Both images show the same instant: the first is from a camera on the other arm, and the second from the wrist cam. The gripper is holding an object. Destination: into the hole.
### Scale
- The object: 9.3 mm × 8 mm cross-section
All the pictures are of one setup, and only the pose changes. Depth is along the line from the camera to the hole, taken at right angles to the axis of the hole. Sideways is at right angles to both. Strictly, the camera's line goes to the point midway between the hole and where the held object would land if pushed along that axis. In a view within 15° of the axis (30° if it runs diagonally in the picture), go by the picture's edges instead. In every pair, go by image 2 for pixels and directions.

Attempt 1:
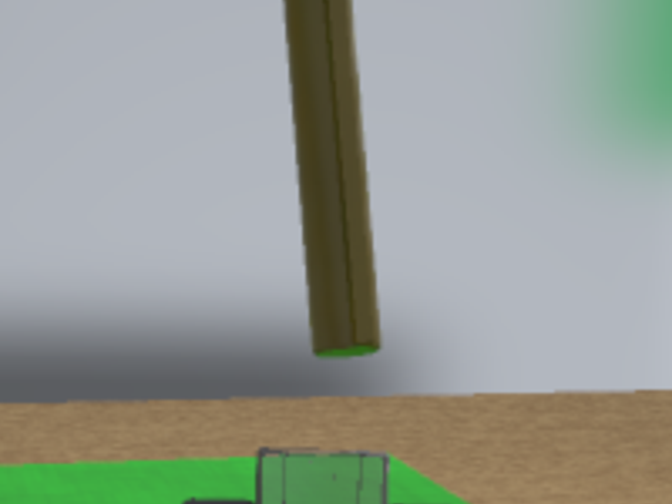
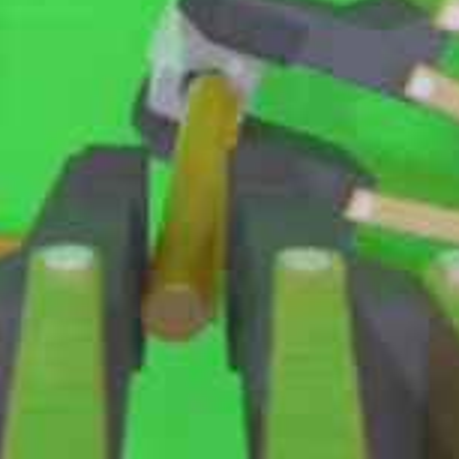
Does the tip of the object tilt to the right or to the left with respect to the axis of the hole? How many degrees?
4° right
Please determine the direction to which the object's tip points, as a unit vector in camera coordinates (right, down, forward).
[0.04, -0.39, 0.92]

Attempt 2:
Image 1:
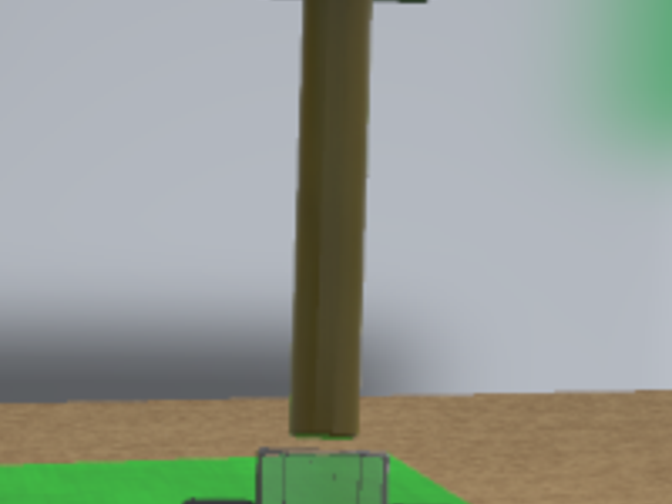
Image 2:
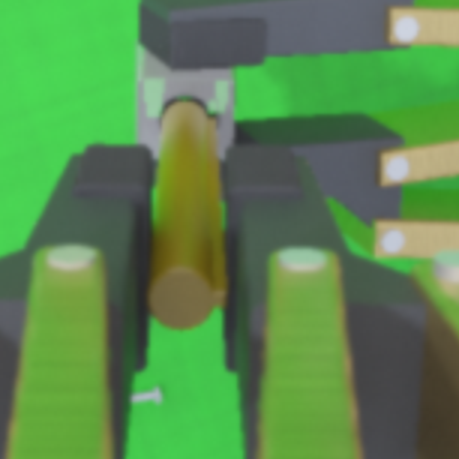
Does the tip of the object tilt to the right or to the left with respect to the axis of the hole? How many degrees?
0°
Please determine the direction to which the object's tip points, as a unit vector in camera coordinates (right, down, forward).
[-0.03, -0.31, 0.95]

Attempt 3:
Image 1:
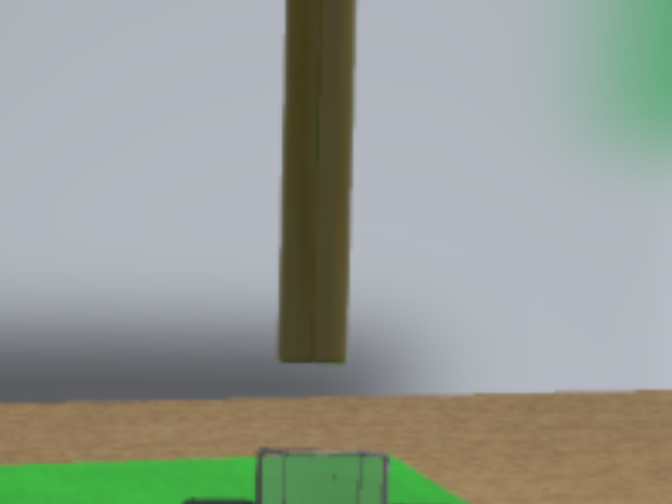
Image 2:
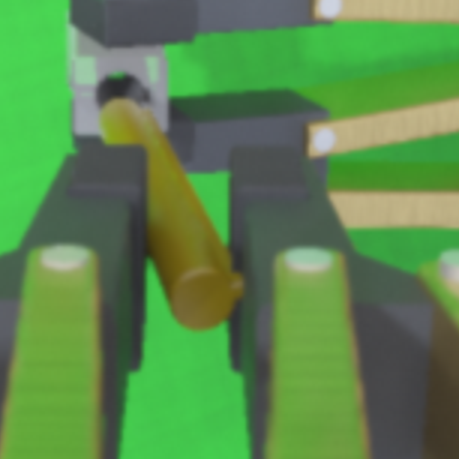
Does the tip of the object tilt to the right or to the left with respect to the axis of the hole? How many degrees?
6° left
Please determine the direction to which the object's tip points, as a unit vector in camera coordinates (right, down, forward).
[-0.21, -0.31, 0.93]

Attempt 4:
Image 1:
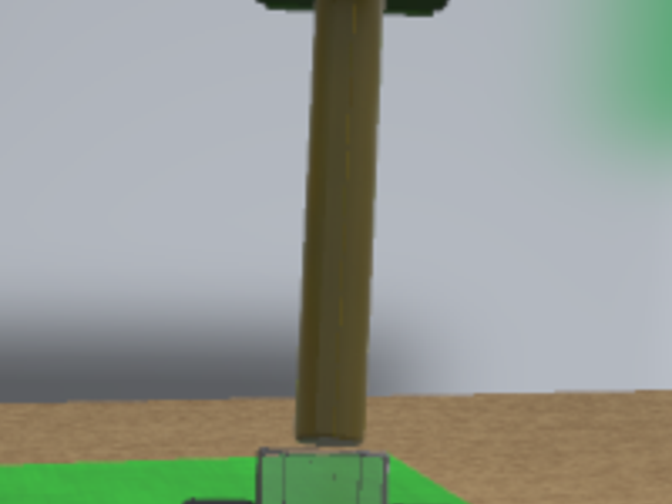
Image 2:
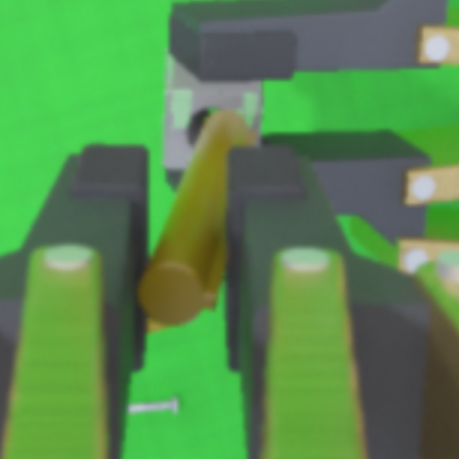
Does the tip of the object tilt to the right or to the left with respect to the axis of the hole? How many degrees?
4° right
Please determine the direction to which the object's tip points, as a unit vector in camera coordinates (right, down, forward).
[0.07, -0.28, 0.96]

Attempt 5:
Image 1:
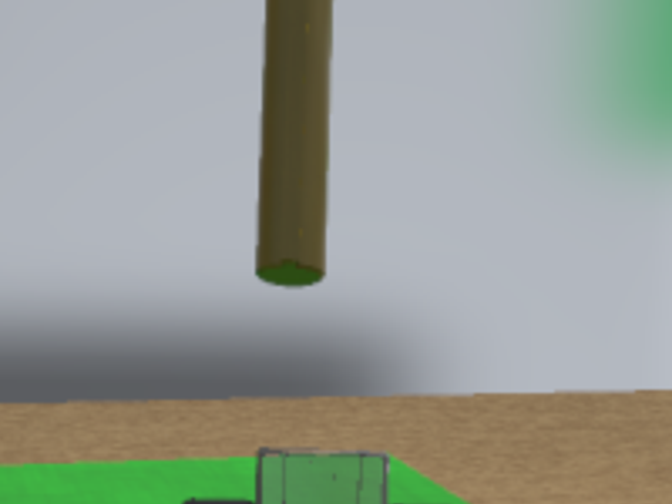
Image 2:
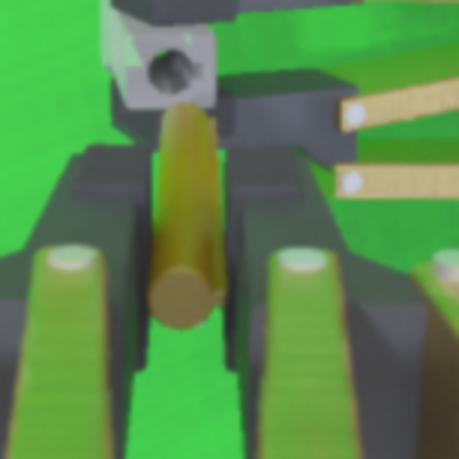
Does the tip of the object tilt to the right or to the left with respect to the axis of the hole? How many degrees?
7° right
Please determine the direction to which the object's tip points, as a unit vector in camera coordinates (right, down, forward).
[-0.03, -0.31, 0.95]

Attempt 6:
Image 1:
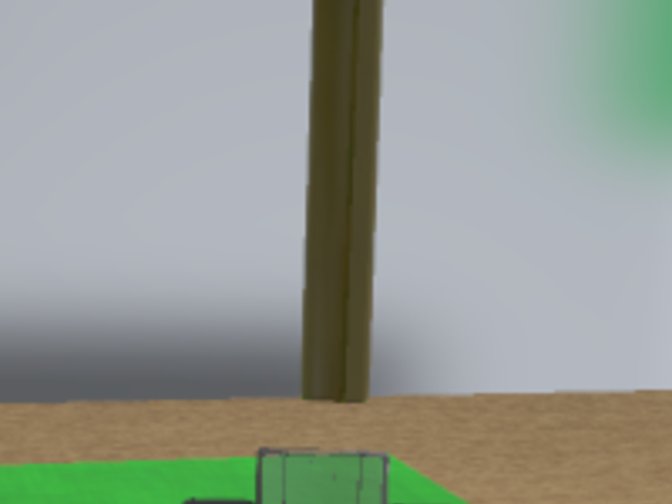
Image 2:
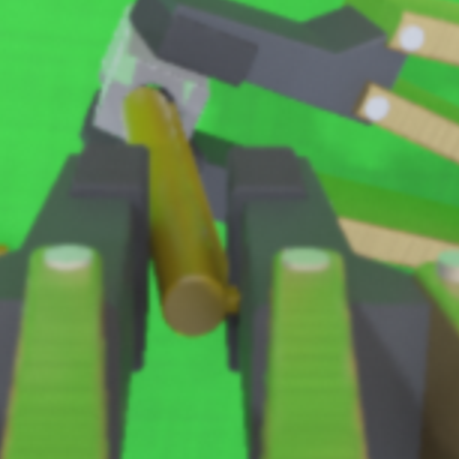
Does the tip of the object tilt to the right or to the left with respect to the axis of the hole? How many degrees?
7° left
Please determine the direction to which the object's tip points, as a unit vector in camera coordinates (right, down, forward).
[-0.15, -0.35, 0.93]
